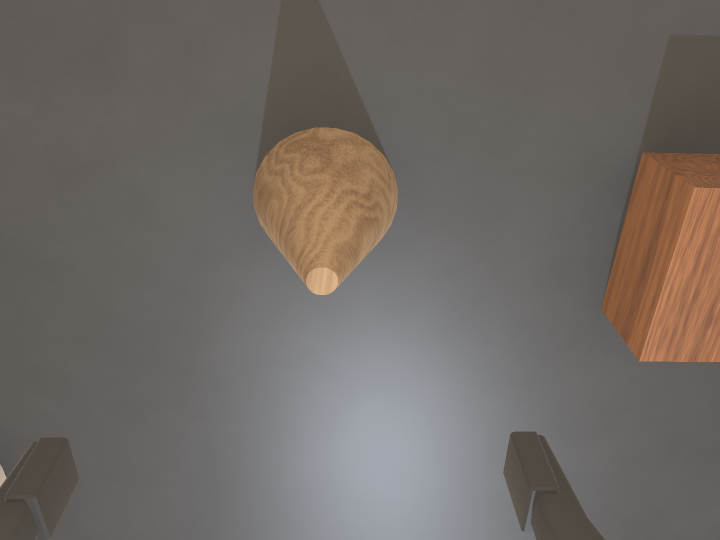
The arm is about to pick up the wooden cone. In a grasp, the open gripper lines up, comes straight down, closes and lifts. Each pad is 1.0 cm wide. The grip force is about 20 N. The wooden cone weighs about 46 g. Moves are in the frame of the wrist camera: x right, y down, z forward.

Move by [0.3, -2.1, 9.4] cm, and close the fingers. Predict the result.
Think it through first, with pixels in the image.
Open fingertips: [200, 324] and [452, 322]
Their height above the table: 4.0 cm
Way in: clear.
Between the pads: nothing. They close 1.4 cm to the side of it.
Answer: The fingers miss it, and close on air.

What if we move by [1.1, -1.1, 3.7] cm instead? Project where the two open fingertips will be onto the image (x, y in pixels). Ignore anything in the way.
[175, 376] and [510, 374]

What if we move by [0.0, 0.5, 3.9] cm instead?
[140, 434] and [473, 430]
